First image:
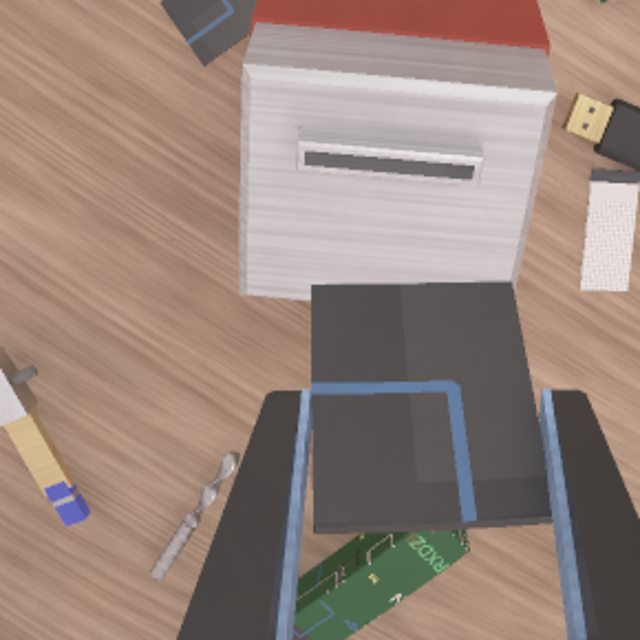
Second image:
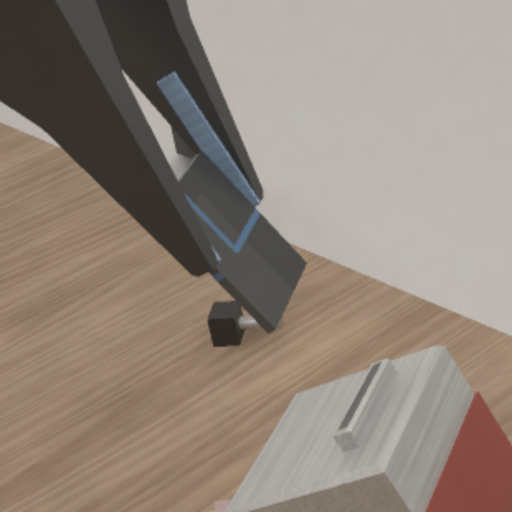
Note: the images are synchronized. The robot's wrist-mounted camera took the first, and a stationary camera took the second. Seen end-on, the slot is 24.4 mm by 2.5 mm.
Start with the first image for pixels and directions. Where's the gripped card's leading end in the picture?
x=411, y=287
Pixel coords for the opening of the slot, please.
x=389, y=165
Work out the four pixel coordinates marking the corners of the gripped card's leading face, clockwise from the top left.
x=310, y=283, x=511, y=279, x=509, y=291, x=311, y=294
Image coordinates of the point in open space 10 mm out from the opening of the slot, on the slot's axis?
x=388, y=205
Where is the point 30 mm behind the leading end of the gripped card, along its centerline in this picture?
x=434, y=509
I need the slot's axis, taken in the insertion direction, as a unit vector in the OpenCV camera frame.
[0.00, -0.51, 0.86]
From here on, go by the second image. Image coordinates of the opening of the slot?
x=360, y=395
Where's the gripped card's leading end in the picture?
x=288, y=297
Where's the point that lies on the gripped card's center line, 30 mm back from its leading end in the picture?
x=185, y=189
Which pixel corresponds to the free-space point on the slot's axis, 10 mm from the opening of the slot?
x=336, y=358
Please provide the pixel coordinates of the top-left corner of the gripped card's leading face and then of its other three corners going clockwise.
x=300, y=268, x=307, y=263, x=276, y=329, x=268, y=334
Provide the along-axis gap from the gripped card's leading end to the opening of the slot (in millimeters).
28 mm
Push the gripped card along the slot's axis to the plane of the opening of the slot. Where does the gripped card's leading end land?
x=359, y=402
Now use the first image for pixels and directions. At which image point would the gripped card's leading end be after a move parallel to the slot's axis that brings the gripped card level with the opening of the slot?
x=410, y=162
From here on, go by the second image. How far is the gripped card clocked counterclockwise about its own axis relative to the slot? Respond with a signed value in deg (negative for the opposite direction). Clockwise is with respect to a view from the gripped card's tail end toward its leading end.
+3
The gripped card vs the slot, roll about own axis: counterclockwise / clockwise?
counterclockwise
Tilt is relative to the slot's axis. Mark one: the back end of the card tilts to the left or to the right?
left
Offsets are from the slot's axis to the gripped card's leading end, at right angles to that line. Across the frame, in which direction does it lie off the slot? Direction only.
left
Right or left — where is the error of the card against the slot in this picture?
Left
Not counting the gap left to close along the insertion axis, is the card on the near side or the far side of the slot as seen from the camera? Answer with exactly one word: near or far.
near
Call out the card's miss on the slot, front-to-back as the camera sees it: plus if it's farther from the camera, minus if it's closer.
-3 mm
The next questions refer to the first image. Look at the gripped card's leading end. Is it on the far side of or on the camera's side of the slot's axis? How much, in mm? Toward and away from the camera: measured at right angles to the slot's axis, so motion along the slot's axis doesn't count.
camera's side, 1 mm
